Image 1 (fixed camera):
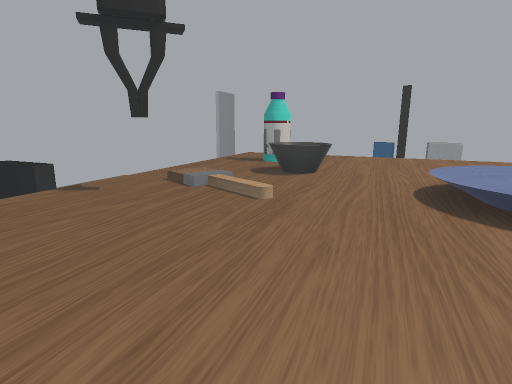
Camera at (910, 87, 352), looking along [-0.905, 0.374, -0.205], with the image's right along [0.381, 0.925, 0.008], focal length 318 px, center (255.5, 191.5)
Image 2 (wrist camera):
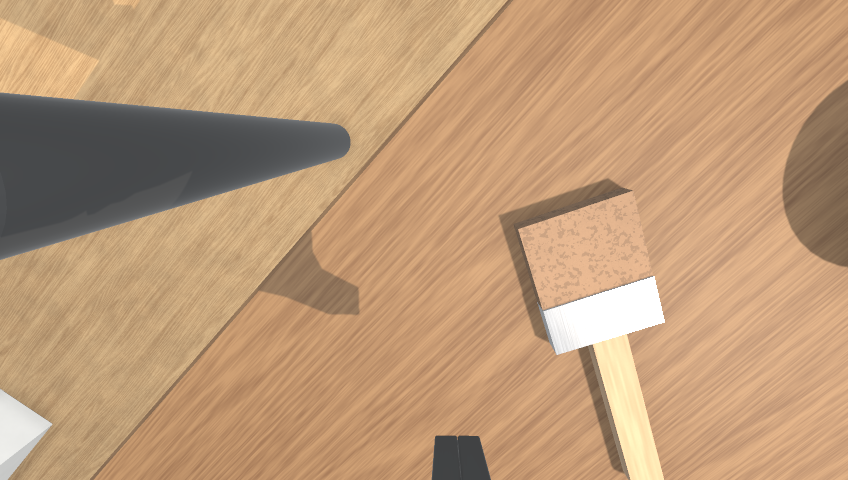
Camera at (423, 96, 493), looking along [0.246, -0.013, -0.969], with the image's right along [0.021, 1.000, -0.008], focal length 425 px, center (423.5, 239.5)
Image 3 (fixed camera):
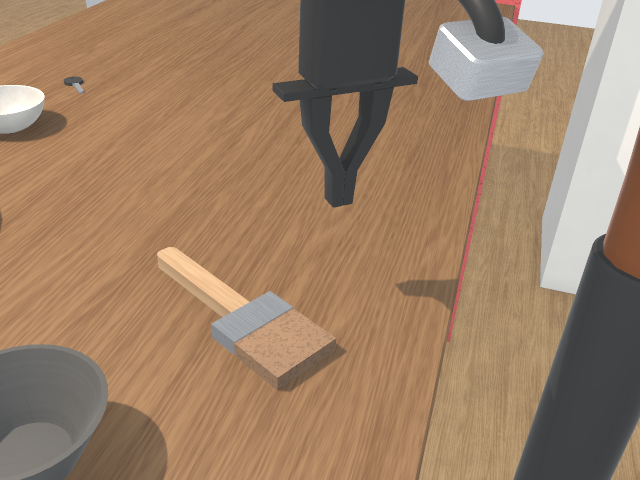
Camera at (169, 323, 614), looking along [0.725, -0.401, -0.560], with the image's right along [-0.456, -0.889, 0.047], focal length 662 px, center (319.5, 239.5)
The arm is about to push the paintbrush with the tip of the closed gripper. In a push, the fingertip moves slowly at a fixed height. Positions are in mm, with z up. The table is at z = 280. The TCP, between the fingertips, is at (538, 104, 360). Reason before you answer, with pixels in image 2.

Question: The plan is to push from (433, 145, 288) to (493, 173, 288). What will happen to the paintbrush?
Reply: Center of mass: (602, 324)
Path: (532, 153) to (583, 271)
Looking along the push, its line passes 1 mm left of the center of mass.
That leaves almost no lever to turn it.
Answer: It slides along with almost no turn.
